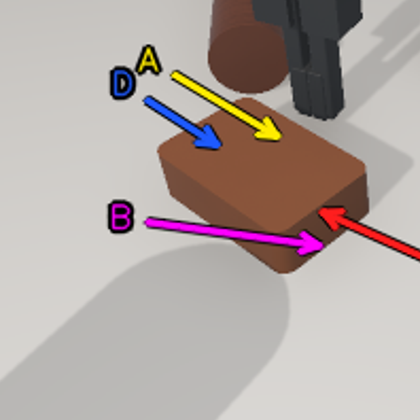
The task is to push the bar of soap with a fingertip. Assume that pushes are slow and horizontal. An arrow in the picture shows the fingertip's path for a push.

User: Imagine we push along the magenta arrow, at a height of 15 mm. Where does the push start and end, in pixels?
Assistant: From [148, 222] to [318, 245]

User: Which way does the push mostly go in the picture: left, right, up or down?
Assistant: right

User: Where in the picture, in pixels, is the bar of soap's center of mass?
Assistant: [264, 179]

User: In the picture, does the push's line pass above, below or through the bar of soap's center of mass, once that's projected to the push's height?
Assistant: Below it

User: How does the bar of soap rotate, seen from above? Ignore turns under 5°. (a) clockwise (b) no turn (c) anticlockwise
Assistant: c
